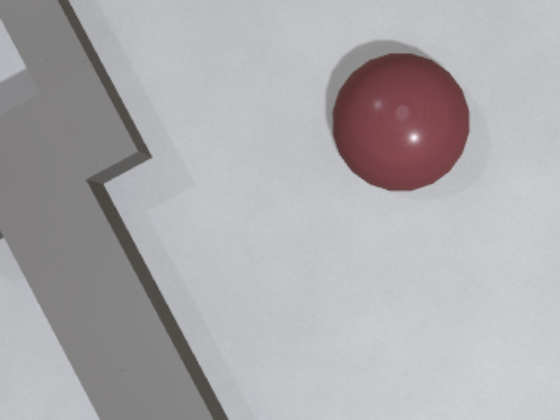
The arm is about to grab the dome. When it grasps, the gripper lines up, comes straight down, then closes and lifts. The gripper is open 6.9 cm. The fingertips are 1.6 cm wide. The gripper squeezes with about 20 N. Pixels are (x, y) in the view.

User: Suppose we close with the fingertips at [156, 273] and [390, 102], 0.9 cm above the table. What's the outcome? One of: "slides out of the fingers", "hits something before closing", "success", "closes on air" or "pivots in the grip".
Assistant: hits something before closing
